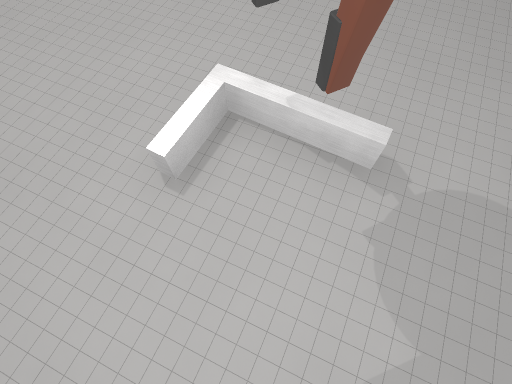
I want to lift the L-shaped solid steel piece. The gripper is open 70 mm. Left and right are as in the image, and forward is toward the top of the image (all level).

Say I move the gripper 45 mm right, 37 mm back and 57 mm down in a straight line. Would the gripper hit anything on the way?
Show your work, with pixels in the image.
Path of the gripper's tip: [295, 37] to [356, 148]
Height above the table: 97 mm to 40 mm
Nothing is in the way.
Answer: No
